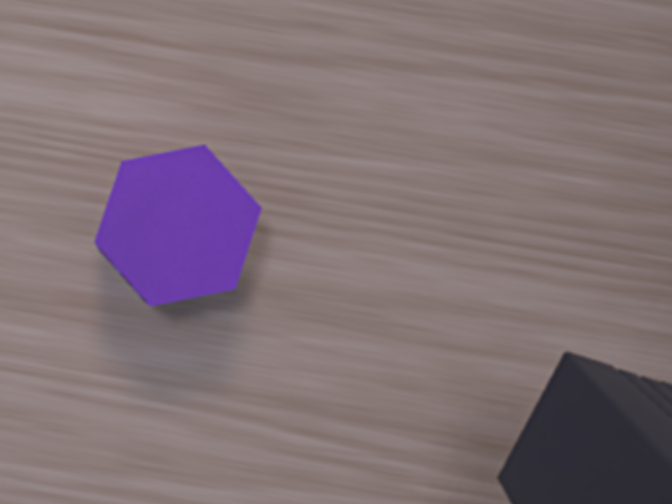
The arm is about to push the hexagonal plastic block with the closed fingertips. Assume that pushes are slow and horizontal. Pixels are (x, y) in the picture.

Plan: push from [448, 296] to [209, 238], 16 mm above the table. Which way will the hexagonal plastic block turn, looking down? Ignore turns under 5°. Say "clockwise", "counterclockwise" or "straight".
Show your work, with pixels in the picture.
In the picture, it goes mostly left.
The center of mass is at [173, 229].
The push's line passes through the center of mass.
Pushing left, through the center of mass, slides it with almost no turn.
Answer: straight
